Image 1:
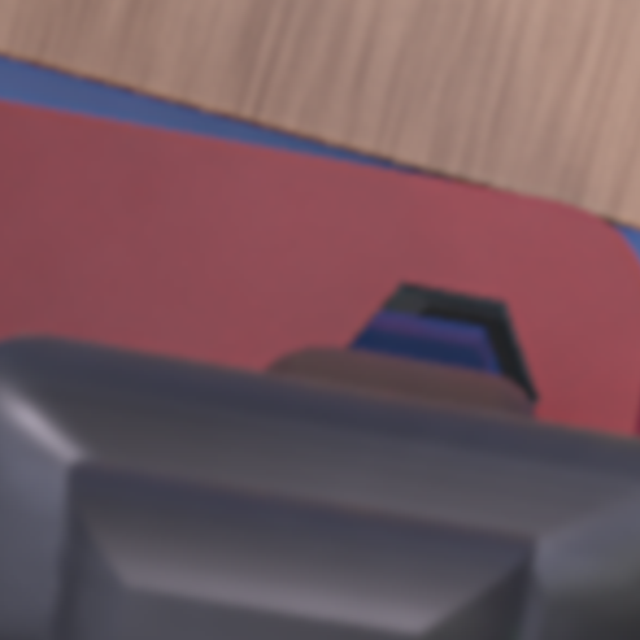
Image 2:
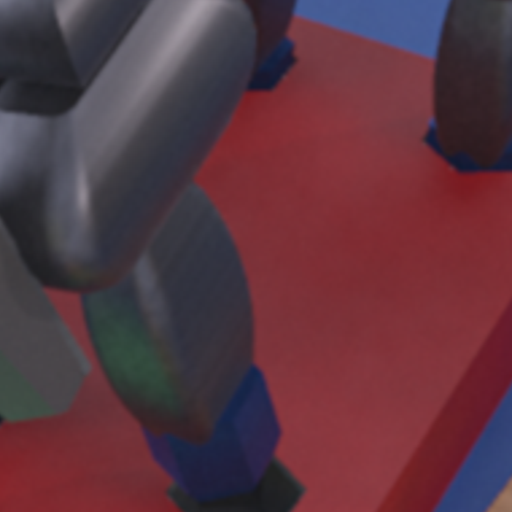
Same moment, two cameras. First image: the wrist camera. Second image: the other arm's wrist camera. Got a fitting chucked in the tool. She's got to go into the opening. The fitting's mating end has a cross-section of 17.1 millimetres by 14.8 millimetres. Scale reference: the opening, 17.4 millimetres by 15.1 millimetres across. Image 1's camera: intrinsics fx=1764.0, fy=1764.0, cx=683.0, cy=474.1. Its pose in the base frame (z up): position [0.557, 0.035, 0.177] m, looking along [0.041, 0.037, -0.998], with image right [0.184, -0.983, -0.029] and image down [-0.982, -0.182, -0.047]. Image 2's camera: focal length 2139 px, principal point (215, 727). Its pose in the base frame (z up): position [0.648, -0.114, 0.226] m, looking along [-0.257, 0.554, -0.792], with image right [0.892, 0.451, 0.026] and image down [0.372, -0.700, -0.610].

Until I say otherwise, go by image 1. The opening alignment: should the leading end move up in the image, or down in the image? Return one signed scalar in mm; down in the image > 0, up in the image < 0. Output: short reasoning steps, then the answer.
Leading end at (422, 399), opening at (436, 381)
Gap along the axis ≈ 4.1 mm
Pushed straight in, it lands at (430, 404)
Its miss has a component of 22.9 px down in the image
Scale that way ≈ 11.39 px/mm
Offset = 22.9 / 11.39 = 2.0 mm
Answer: -2.0
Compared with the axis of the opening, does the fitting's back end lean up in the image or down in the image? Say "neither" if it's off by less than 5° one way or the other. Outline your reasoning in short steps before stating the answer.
Leading end at (422, 399)
50 mm back along its center line: (345, 544)
If it were straight, that would be at (266, 321)
The difference has a component of 221.4 px down in the image
At about 17.47 px/mm, that's 221.4 / 17.47 = 12.7 mm
Its back end leans asin(12.7 / 50) = 15° that way, so its leading end points up in the image
Answer: down
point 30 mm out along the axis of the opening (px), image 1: (364, 338)
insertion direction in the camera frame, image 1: [0.03, 0.05, 1.00]
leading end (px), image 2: (223, 462)
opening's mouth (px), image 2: (236, 491)
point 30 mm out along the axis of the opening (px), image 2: (244, 316)
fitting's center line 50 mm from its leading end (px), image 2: (116, 157)
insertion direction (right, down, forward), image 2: [-0.03, 0.61, 0.79]
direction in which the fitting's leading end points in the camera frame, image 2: [0.24, 0.58, 0.78]
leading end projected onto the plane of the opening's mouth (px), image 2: (222, 485)
